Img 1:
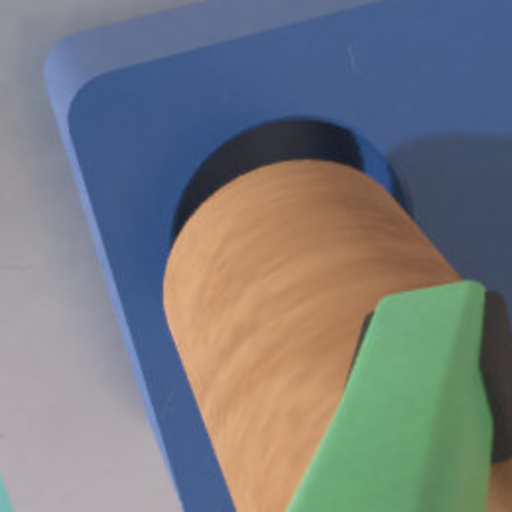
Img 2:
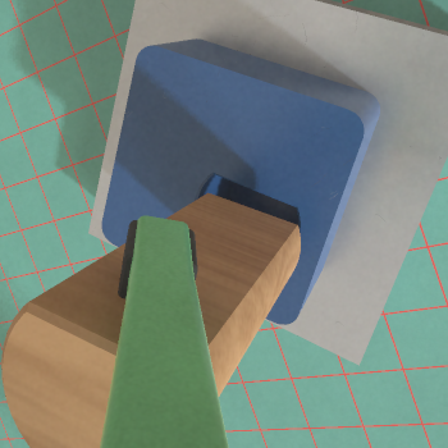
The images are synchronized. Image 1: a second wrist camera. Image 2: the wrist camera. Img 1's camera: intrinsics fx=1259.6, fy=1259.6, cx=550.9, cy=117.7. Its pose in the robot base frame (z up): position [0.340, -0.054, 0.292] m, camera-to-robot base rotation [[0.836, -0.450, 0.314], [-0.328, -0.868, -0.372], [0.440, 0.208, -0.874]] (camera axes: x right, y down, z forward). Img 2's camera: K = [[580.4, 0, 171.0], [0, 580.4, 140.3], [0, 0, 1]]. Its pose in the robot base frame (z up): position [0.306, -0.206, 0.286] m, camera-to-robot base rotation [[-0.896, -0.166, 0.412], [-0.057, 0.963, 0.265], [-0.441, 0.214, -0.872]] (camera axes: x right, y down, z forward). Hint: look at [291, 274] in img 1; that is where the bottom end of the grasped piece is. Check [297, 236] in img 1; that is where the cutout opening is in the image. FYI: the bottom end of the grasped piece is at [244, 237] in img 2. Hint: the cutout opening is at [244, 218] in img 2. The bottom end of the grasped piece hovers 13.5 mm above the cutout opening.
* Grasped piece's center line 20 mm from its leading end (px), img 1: [330, 340]
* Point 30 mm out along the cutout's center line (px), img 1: [356, 301]
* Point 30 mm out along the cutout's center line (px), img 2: [211, 252]
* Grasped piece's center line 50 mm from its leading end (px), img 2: [187, 294]
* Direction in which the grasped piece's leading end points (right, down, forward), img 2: [0.38, -0.11, 0.92]
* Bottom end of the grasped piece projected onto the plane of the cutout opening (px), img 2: [257, 223]
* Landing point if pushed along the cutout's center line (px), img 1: [268, 246]
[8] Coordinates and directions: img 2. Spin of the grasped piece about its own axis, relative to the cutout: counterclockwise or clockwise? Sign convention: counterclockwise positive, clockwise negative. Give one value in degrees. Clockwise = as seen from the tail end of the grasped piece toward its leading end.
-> 2.3
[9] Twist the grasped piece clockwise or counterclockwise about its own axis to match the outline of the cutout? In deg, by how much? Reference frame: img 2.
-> Clockwise, 2.3°
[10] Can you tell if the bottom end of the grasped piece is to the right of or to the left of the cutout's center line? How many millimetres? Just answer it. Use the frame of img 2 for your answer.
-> Right, 4 mm
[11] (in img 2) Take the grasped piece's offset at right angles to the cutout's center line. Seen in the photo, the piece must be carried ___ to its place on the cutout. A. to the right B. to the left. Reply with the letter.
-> B
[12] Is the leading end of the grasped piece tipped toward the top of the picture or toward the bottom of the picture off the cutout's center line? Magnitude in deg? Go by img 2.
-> Down, 6.2°
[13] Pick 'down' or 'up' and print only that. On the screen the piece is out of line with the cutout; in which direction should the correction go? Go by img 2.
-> up
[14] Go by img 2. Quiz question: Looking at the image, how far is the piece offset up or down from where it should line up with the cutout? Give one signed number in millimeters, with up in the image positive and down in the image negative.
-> -1 mm
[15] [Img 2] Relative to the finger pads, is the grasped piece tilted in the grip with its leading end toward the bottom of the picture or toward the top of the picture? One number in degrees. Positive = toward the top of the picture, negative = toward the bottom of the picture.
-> -6.8
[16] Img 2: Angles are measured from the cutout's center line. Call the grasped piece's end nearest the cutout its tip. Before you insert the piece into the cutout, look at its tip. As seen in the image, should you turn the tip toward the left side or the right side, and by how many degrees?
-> The right side, 3.5 degrees
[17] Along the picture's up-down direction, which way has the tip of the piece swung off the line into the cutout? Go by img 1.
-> Upward
